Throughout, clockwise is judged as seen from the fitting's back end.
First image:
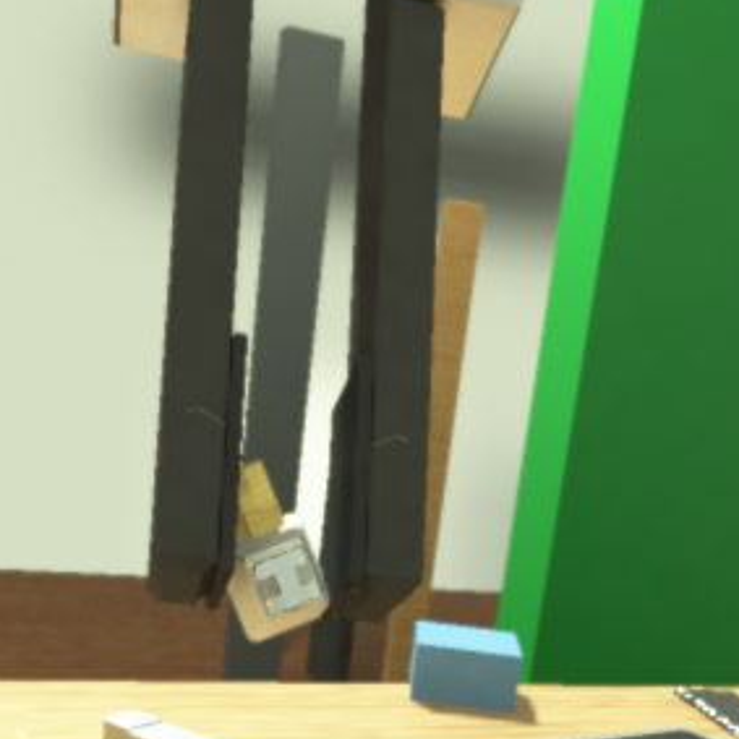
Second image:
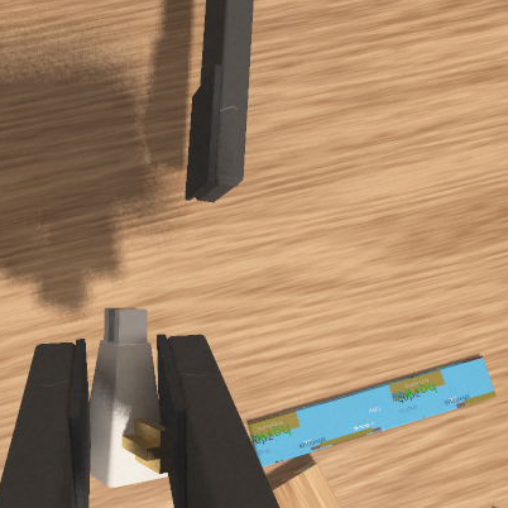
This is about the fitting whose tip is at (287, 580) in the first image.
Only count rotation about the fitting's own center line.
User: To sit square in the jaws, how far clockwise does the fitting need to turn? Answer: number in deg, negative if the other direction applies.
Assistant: -27.4
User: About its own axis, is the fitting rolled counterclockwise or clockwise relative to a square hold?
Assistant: clockwise
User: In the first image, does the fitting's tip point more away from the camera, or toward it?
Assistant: toward
